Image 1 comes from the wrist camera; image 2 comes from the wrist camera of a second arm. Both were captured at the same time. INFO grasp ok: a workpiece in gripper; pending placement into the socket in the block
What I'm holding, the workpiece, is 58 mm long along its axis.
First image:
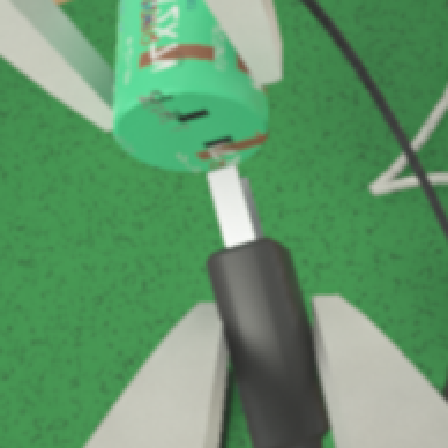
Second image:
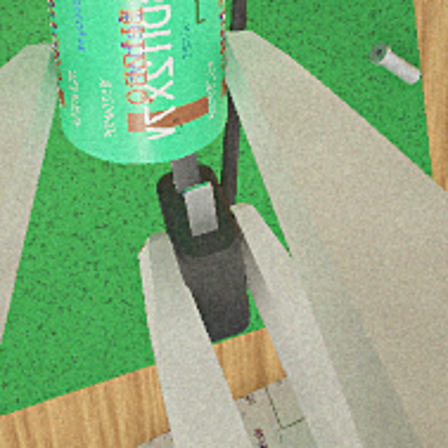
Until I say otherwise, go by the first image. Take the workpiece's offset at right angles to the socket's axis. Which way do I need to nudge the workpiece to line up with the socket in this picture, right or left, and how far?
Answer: Left, 5 mm
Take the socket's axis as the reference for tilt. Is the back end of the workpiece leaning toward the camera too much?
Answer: No
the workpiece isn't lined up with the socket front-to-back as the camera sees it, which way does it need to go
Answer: back, away from the camera
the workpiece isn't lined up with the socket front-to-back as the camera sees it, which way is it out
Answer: forward, toward the camera
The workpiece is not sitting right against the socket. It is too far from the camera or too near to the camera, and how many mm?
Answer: Too near to the camera, by 2 mm.
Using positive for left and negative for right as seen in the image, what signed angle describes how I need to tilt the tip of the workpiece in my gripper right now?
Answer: -13°
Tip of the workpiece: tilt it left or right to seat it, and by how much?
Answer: Right by 13°
